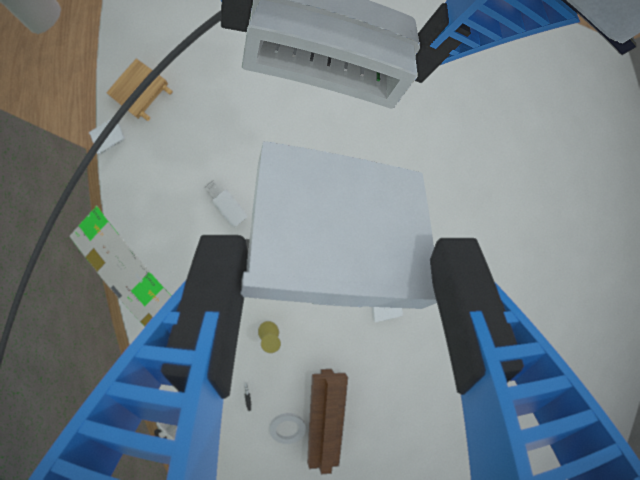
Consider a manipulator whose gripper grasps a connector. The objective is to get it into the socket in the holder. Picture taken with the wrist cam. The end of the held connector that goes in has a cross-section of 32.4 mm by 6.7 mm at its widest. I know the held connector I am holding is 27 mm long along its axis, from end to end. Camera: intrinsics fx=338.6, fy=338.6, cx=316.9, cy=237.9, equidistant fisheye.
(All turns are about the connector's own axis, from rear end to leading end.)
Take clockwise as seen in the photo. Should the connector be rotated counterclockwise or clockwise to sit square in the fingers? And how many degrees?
Counterclockwise, 16°
